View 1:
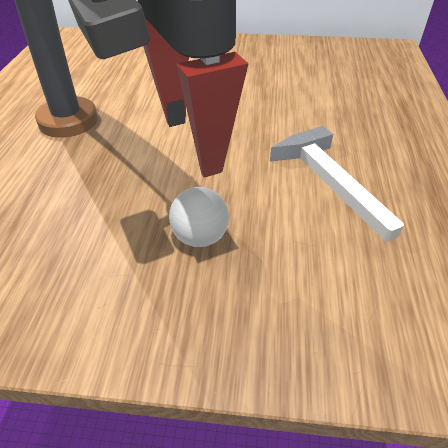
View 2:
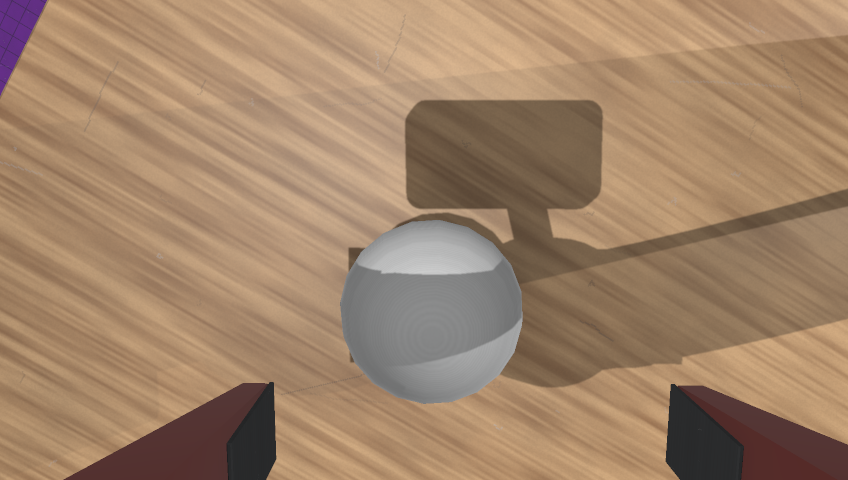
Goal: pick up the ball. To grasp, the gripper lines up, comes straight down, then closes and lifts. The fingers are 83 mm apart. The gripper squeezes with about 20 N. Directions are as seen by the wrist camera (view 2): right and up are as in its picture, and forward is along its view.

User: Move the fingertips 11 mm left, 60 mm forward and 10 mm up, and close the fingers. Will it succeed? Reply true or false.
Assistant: false

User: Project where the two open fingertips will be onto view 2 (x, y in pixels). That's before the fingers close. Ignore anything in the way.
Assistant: [291, 329] and [553, 331]

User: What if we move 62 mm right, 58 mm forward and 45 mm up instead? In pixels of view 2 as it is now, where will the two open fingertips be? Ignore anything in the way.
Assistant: [520, 217] and [785, 218]

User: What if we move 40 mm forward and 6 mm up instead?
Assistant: [312, 356] and [607, 358]

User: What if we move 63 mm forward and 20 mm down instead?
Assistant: [326, 419] and [583, 421]
